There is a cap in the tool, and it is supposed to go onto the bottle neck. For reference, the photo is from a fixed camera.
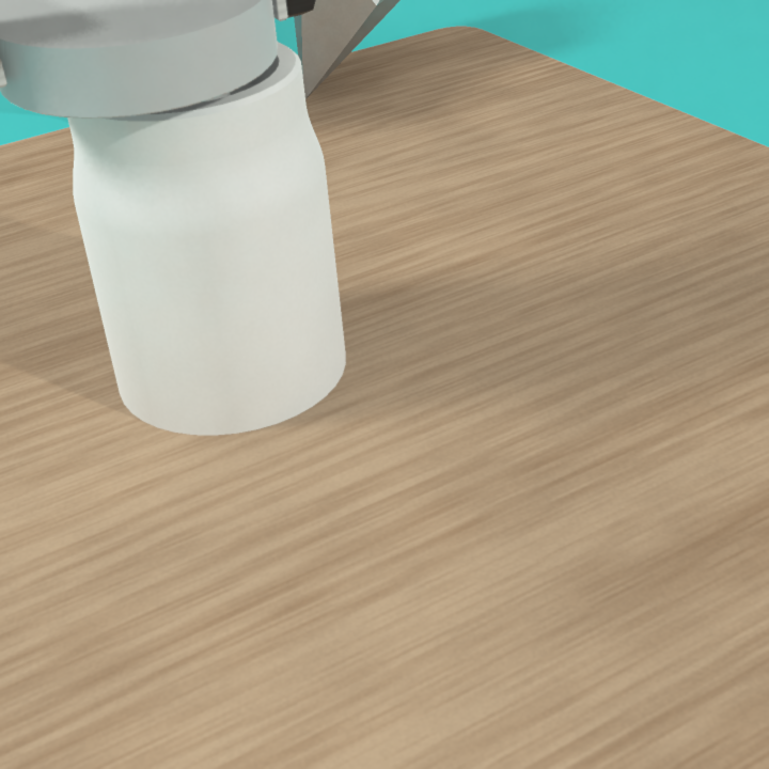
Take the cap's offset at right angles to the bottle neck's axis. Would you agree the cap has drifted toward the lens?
Yes
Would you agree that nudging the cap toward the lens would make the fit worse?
Yes
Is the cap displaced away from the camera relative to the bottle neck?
No
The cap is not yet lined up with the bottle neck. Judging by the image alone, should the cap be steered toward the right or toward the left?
Toward the right
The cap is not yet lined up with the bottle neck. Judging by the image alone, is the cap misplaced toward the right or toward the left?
Toward the left
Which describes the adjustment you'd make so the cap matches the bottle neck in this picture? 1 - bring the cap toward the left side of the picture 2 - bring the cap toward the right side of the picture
2
